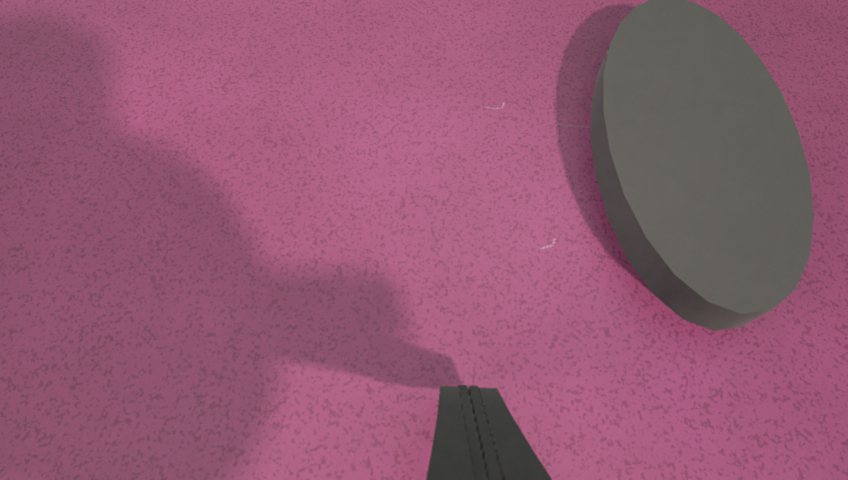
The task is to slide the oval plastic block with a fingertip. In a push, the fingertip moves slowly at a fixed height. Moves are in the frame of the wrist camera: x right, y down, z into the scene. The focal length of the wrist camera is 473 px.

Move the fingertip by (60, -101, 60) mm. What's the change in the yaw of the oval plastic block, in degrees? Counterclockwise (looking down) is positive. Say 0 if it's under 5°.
-11

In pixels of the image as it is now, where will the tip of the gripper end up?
(617, 61)

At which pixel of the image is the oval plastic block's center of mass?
(689, 134)

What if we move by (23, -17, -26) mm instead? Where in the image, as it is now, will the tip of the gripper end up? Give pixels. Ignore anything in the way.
(611, 351)

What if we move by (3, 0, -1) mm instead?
(479, 397)
